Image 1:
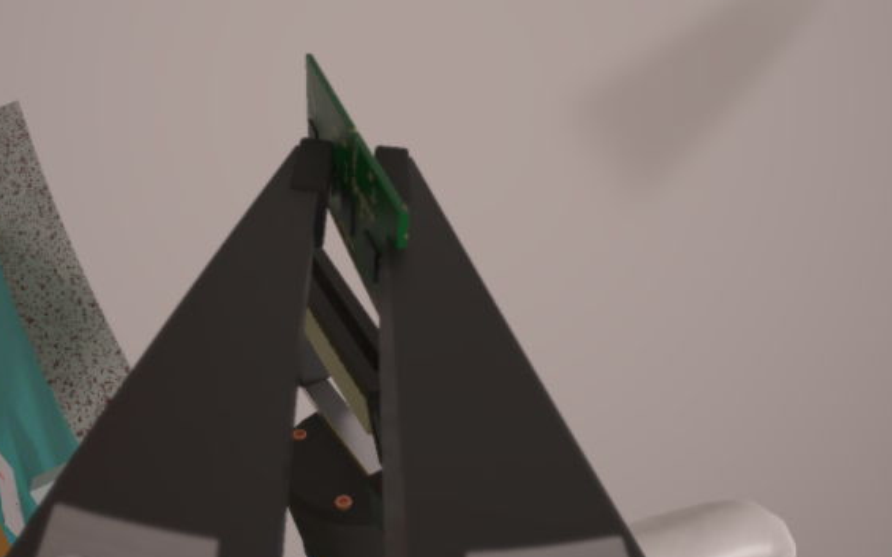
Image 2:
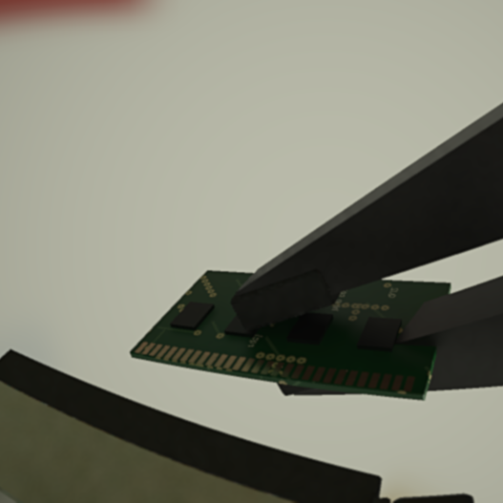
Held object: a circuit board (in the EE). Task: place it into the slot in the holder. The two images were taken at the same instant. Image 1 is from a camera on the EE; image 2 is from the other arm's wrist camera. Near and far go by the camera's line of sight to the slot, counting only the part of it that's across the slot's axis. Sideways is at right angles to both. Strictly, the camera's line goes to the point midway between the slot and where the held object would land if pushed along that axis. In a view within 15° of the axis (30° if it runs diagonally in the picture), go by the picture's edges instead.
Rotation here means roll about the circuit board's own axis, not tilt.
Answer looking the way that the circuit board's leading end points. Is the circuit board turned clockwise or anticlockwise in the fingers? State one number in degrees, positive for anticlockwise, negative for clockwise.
20

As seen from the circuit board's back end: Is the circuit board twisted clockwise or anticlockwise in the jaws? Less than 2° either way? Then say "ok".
anticlockwise

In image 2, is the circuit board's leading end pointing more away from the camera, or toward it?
toward

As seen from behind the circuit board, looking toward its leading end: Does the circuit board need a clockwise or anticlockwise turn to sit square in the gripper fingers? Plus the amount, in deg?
clockwise, 20°
